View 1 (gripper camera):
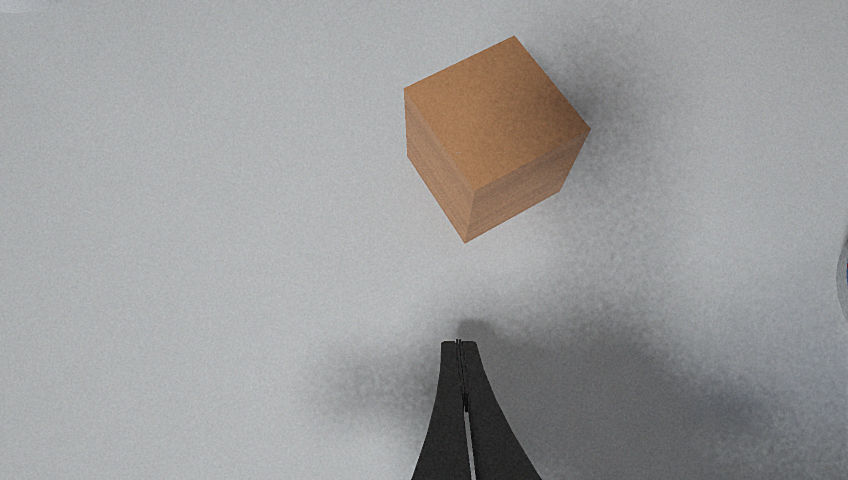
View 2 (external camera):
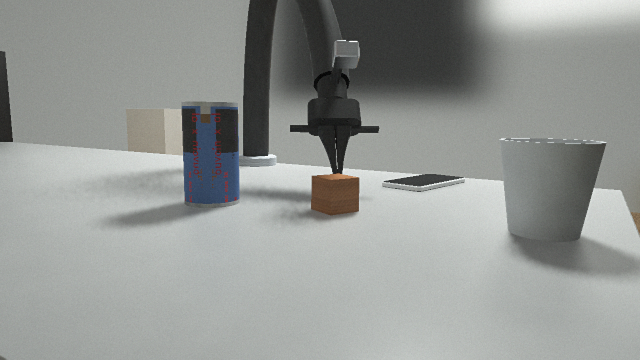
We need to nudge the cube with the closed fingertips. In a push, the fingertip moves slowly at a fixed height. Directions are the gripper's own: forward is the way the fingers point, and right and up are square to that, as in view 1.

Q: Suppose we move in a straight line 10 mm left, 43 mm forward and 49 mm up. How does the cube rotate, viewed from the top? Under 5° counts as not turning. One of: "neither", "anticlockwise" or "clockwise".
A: clockwise
